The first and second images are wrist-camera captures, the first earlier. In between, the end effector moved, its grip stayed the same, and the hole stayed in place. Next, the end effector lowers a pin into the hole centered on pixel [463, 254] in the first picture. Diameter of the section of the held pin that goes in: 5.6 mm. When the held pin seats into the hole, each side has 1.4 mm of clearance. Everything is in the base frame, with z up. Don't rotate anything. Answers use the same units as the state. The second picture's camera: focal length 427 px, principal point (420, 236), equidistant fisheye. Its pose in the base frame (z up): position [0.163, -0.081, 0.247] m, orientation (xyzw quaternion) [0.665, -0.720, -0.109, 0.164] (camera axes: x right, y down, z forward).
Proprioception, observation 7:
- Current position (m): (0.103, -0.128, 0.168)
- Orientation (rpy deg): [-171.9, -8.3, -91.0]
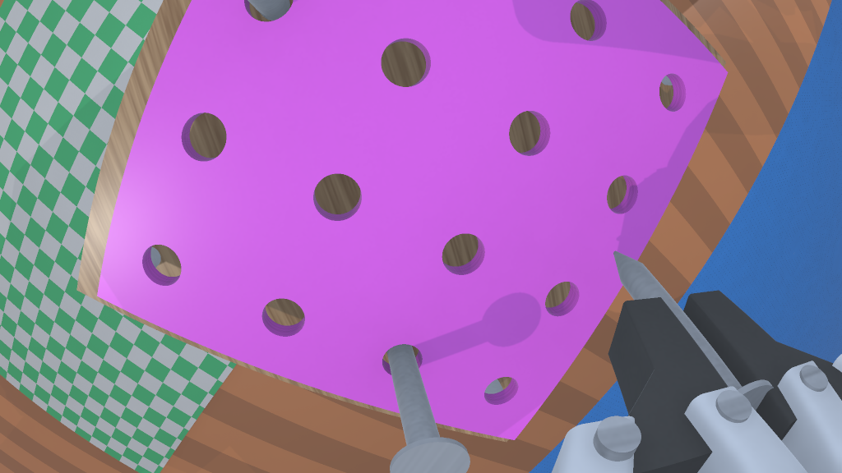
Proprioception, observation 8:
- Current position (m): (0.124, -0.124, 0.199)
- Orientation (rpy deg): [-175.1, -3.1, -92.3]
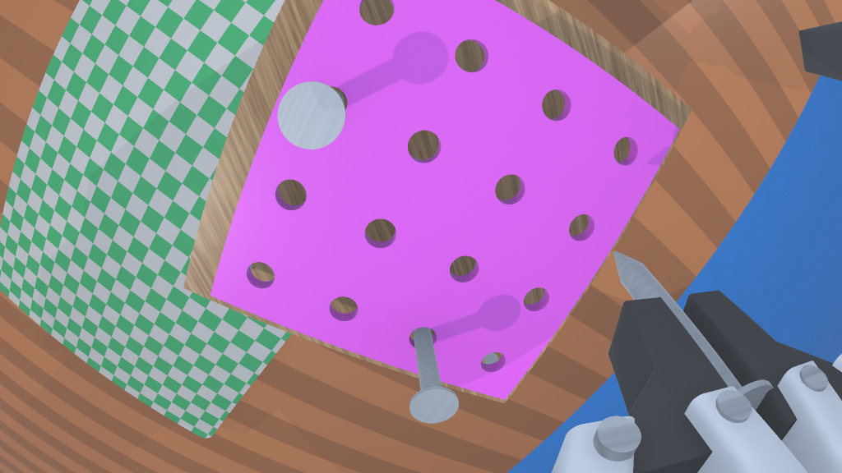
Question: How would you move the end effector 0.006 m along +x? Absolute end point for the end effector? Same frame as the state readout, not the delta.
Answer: (0.130, -0.124, 0.199)

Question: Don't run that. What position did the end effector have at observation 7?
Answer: (0.103, -0.128, 0.168)

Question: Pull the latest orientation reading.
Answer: [-175.1, -3.1, -92.3]
